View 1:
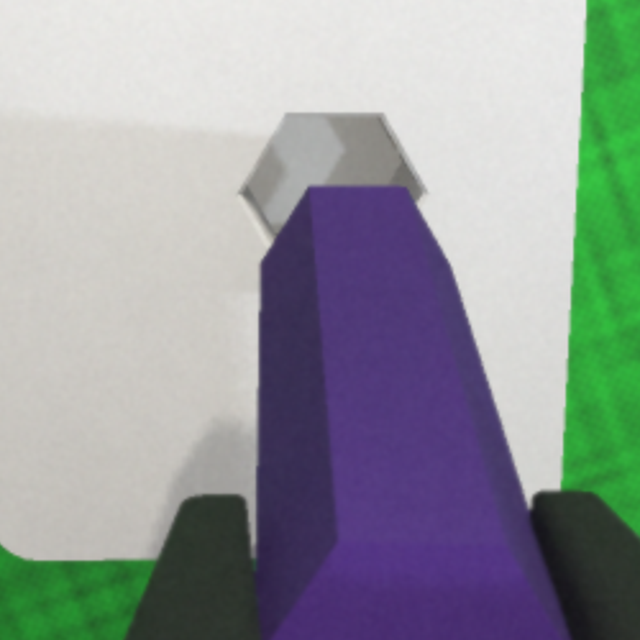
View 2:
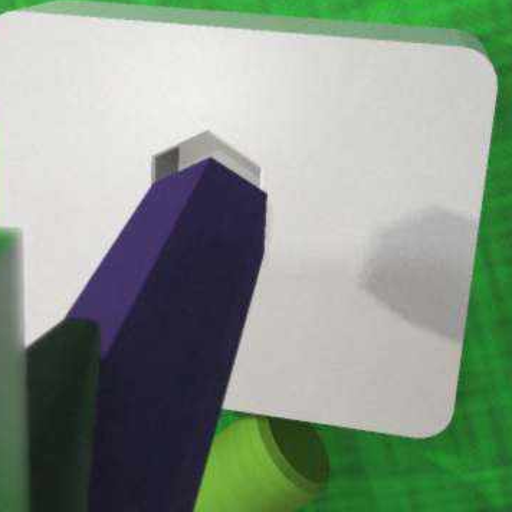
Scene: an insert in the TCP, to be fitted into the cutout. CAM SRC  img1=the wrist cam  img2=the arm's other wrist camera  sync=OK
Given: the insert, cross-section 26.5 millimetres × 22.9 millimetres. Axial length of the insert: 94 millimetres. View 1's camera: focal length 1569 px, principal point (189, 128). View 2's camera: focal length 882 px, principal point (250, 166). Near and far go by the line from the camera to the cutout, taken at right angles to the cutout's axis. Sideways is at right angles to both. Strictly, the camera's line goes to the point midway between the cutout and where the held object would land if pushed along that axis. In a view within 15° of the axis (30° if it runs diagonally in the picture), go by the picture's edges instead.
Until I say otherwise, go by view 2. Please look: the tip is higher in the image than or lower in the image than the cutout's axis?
Higher
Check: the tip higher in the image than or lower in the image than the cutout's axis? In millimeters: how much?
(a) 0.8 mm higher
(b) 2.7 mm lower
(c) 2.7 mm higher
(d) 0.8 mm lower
a
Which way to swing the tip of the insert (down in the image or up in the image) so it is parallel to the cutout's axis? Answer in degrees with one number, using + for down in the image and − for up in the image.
+4
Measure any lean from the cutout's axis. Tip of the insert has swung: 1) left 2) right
1
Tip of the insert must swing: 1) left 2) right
2
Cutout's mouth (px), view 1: (332, 195)
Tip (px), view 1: (355, 264)
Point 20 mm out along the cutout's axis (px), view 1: (349, 232)
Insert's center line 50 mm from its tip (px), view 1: (379, 425)
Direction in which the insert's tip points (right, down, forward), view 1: [0.05, -0.26, 0.96]
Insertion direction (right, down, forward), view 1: [-0.02, -0.21, 0.98]
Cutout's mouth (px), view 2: (205, 193)
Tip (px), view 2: (208, 218)
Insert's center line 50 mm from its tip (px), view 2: (148, 354)
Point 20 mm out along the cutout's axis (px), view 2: (182, 223)
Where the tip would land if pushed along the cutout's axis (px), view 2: (228, 191)
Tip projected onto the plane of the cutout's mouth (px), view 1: (339, 227)
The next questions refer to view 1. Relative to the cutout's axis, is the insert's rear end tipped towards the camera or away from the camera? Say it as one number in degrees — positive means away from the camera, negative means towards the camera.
+1
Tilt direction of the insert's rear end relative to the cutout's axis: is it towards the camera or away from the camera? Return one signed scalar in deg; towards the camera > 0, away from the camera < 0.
-1
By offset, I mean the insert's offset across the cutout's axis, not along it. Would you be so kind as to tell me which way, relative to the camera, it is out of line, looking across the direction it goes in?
Away from the camera
